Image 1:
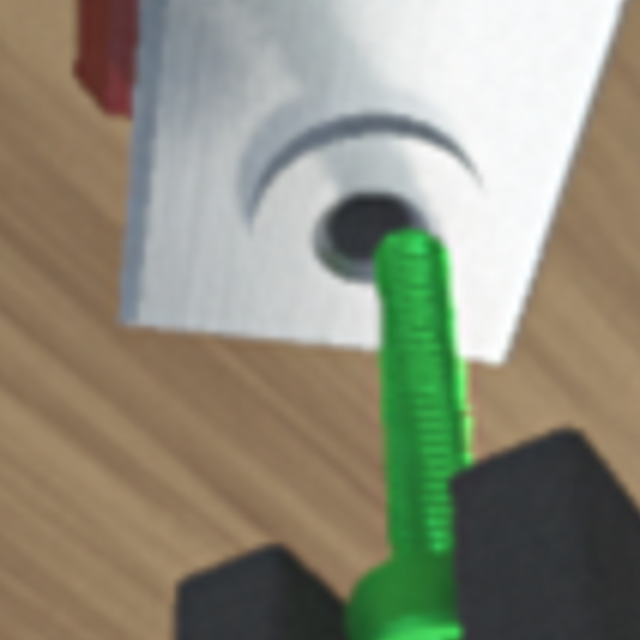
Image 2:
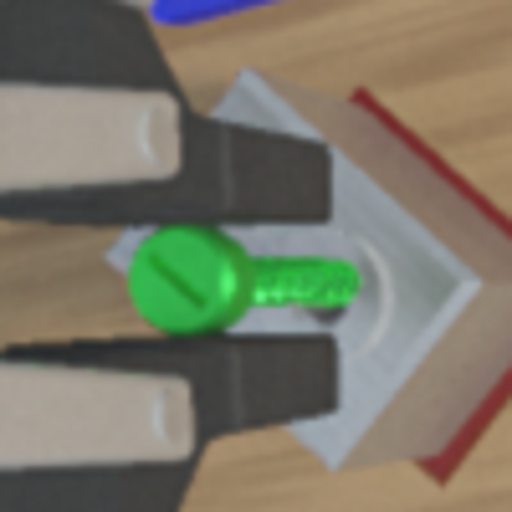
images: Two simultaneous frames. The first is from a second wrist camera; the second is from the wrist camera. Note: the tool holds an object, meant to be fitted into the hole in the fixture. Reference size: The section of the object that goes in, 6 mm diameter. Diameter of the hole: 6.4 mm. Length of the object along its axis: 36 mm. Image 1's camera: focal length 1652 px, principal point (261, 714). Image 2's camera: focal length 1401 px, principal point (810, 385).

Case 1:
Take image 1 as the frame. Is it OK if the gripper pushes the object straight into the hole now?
No. Swing the object's rear end 5 deg closer to the camera, pivoting on its tip. Move the object 3.1 mm left and 1.8 mm closer to the camera. Then guide it straight in.
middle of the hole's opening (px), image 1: (370, 238)
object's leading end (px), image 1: (413, 257)
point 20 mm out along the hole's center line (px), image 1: (383, 433)
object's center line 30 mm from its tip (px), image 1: (435, 590)
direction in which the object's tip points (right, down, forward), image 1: [0.00, -0.86, 0.51]
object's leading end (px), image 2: (339, 281)
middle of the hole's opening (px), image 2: (319, 296)
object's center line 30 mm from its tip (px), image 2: (210, 280)
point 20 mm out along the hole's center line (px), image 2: (225, 289)
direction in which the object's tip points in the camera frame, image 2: [0.12, -0.07, 0.99]
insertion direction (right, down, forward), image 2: [0.19, -0.02, 0.98]
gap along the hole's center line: 0.4 mm
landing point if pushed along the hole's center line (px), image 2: (340, 281)
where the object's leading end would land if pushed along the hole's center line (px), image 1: (413, 254)
